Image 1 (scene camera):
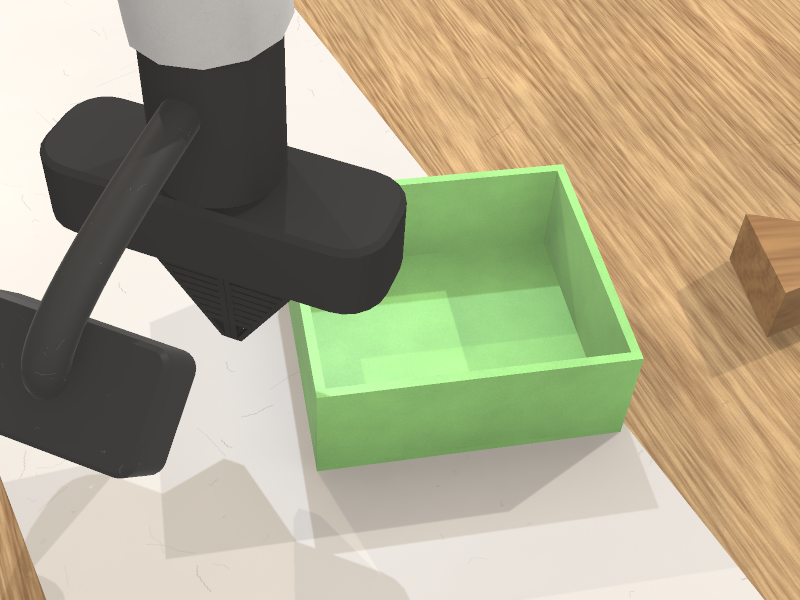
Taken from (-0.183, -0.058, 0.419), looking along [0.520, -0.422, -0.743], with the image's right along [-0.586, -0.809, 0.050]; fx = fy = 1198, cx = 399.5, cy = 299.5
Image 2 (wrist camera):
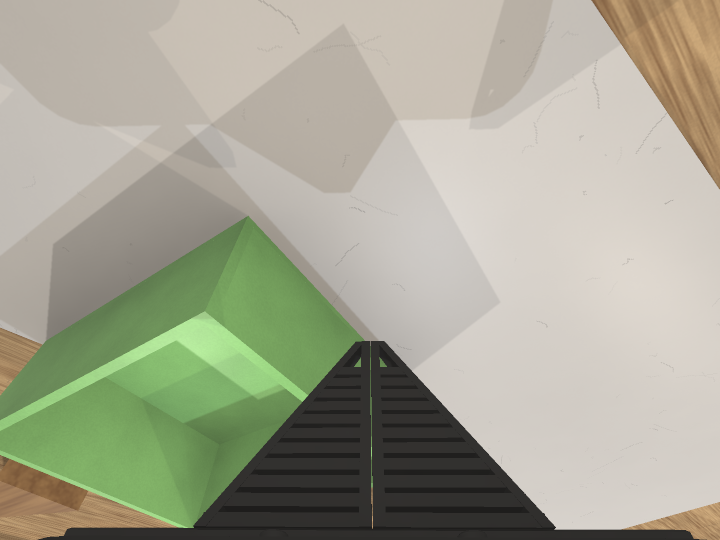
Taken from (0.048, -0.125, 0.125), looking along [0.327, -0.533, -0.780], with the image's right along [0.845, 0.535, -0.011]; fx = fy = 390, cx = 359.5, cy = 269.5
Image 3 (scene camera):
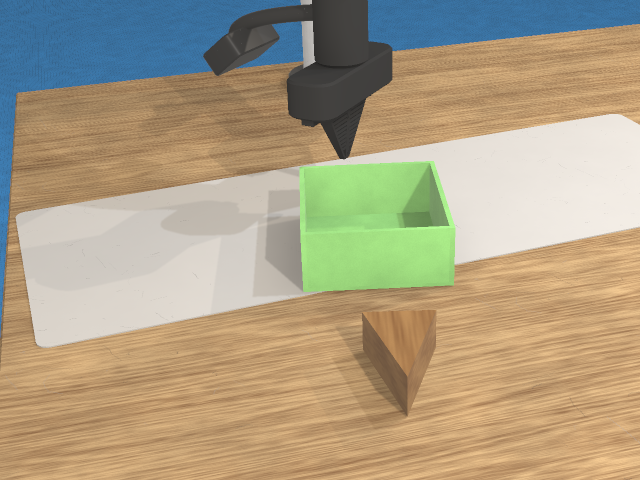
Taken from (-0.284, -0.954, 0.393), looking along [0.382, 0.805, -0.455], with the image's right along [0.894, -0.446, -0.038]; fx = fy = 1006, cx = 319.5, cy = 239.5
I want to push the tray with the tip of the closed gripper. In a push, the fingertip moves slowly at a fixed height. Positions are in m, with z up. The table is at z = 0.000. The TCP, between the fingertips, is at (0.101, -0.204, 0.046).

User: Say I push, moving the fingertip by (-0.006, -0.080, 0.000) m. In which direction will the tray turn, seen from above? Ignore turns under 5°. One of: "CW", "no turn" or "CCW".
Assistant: CW
